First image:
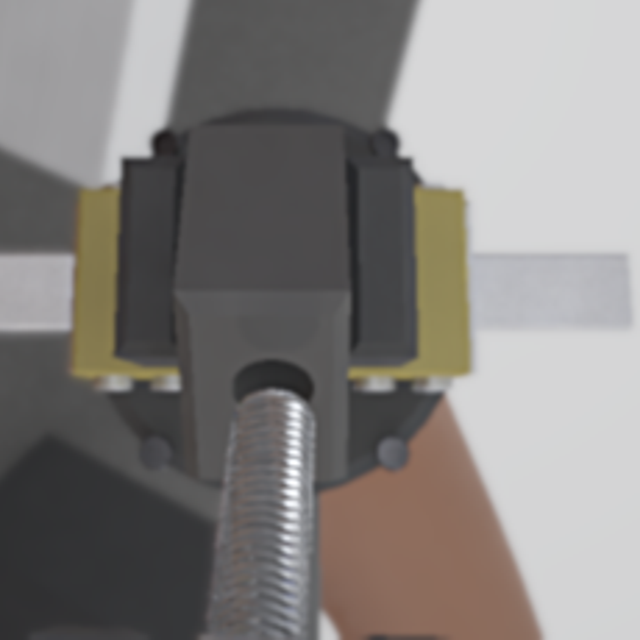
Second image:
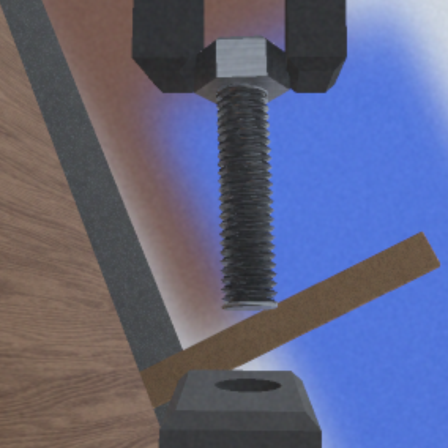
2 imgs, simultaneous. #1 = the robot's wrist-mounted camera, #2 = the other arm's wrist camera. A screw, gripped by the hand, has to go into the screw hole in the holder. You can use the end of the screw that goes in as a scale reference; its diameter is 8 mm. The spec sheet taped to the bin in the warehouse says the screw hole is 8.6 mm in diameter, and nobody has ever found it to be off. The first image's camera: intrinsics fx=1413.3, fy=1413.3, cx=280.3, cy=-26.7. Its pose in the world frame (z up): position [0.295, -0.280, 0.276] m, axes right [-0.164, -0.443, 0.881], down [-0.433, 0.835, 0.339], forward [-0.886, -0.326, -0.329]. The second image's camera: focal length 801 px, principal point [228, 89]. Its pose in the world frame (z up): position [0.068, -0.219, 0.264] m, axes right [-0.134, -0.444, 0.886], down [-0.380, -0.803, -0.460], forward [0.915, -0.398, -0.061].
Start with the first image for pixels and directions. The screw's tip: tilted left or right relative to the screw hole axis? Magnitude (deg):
Right, 2 deg
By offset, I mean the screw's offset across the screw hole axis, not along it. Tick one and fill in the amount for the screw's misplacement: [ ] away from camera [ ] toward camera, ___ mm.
Toward camera, 5.5 mm
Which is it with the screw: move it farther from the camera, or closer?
Move it farther from the camera, 5.5 mm.
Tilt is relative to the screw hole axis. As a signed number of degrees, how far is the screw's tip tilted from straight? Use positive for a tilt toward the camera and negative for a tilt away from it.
-11°
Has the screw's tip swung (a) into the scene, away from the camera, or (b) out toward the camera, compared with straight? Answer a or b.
a
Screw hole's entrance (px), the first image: [272, 388]
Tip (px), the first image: [273, 421]
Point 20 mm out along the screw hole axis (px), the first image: [269, 560]
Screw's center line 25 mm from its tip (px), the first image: [256, 629]
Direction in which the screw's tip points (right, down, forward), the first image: [0.05, -0.36, 0.93]
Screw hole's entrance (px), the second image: [248, 385]
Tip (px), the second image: [249, 308]
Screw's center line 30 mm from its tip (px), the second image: [242, 101]
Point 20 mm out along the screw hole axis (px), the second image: [248, 226]
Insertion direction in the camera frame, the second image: [-0.01, 0.99, -0.16]
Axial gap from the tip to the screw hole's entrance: 9.0 mm
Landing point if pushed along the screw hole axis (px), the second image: [249, 377]
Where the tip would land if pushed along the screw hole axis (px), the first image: [274, 350]
